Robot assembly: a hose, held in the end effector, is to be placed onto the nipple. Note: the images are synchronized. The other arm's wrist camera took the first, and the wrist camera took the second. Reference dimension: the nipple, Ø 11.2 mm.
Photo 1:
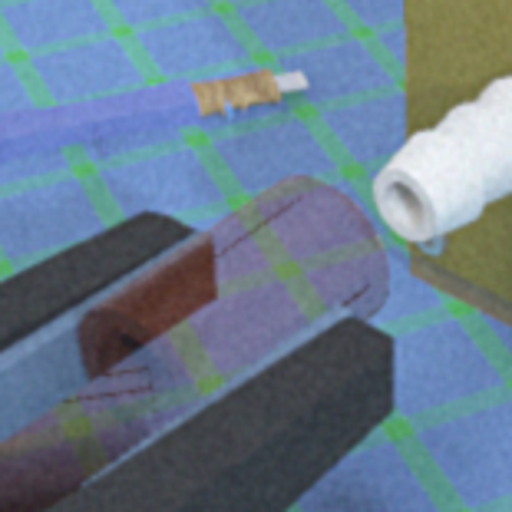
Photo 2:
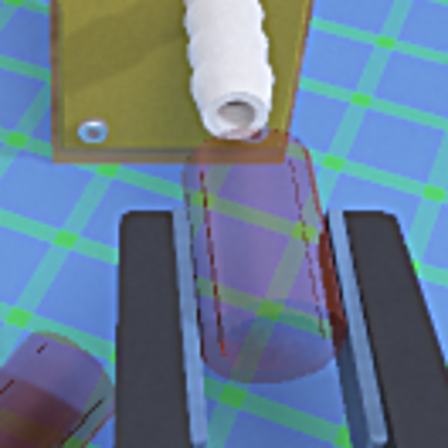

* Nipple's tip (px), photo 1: (404,205)
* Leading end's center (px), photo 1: (329,246)
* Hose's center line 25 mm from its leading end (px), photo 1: (152,376)
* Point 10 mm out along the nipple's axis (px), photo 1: (342,249)
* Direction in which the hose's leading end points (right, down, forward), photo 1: [0.61, -0.52, 0.60]
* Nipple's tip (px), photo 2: (235,115)
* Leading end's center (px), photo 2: (246,171)
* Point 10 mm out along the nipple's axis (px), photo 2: (242,169)
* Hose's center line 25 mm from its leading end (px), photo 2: (270,332)
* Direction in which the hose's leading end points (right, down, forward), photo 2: [-0.02, -0.77, 0.64]
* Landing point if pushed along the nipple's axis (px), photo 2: (238,106)
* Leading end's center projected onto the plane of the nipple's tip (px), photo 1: (405,193)

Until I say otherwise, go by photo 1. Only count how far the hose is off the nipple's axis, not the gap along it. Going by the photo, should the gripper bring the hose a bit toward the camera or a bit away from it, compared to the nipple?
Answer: A bit away from the camera, 1 mm.

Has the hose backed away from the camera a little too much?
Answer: No

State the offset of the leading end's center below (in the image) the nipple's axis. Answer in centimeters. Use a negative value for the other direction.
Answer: -0.1

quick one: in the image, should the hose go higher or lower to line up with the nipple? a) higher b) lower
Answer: b

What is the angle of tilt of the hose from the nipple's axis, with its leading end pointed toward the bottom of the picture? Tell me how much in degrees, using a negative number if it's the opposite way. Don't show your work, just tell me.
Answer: -1

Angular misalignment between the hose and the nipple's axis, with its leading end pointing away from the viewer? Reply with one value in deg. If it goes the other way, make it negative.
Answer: 0

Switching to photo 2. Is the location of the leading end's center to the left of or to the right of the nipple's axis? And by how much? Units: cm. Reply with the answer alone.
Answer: 0.0 cm
